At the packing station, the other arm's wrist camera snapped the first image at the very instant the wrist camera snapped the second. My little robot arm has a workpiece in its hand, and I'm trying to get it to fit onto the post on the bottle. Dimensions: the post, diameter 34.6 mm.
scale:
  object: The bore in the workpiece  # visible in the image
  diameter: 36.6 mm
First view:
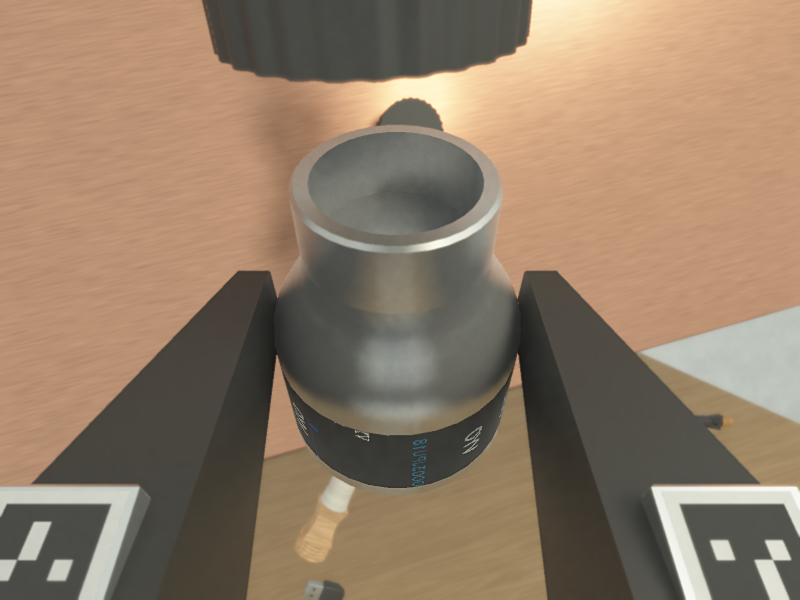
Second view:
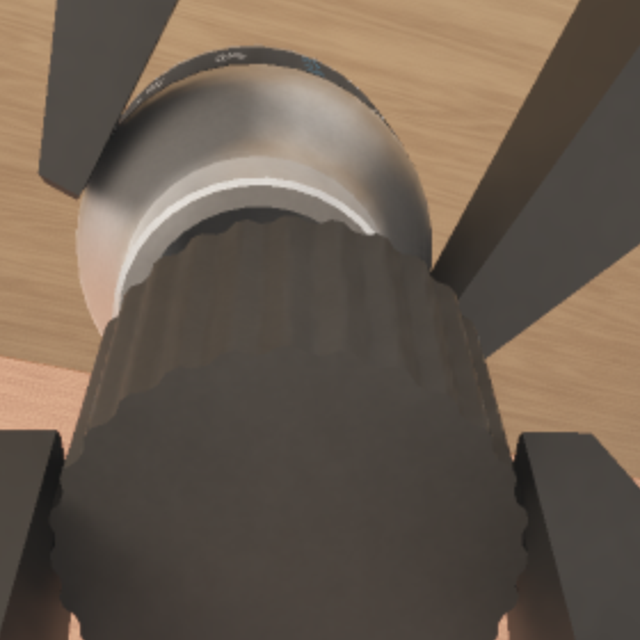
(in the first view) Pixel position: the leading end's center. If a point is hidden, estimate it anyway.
(372, 35)
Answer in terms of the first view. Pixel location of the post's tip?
(395, 177)
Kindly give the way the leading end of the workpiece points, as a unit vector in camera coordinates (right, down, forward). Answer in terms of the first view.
[0.04, 0.78, 0.63]
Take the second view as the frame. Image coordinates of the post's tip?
(259, 327)
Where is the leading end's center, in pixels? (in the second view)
(290, 403)
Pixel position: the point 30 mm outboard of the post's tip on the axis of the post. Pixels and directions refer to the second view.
(265, 423)
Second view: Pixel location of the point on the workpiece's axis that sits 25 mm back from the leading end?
(288, 549)
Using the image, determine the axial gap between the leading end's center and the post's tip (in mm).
22.2 mm
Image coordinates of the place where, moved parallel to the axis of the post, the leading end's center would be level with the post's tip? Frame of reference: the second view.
(283, 335)
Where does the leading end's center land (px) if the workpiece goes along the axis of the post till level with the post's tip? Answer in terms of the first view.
(377, 179)
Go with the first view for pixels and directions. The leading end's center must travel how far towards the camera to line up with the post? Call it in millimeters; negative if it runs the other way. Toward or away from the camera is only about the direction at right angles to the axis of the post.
-0.4
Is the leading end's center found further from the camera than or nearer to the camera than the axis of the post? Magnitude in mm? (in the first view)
nearer, 0.4 mm
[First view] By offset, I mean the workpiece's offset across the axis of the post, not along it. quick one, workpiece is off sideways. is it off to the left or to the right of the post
to the left
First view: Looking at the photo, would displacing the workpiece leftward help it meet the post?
No
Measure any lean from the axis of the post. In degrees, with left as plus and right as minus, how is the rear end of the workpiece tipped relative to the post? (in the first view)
+2°
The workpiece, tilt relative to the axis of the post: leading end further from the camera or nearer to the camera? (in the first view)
nearer
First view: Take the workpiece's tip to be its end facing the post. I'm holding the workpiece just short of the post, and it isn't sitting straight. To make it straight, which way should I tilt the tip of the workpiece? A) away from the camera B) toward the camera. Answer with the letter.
A
